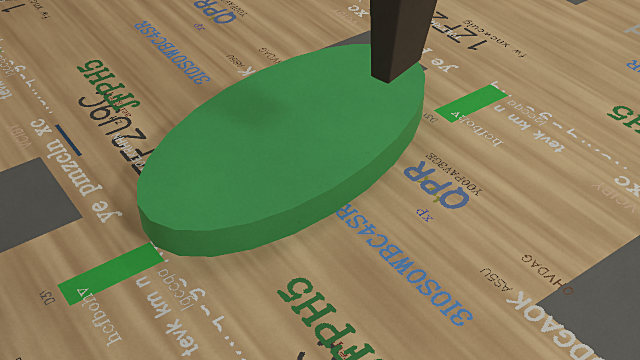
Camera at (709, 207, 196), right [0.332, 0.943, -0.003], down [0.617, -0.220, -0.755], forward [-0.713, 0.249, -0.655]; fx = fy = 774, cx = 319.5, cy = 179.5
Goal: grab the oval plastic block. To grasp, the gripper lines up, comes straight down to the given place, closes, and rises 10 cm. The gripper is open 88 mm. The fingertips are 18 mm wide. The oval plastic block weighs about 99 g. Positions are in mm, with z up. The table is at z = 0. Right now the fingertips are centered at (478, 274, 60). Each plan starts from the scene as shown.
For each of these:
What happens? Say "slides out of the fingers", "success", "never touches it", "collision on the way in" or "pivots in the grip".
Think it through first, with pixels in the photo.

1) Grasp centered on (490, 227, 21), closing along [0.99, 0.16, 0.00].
Open fingertips: (131, 97) and (220, 236)
Their height above the table: 21 mm
Way in: clear.
Between the pads: nothing. They close 8 mm short of it.
Answer: never touches it

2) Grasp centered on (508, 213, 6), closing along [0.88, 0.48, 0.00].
Open fingertips: (72, 179) and (233, 299)
Their height above the table: 6 mm
Way in: clear.
The fingers overlap it by 7 mm from their tips.
They meet a corner or a slope.
That's too steep for friction to hold.
Answer: slides out of the fingers
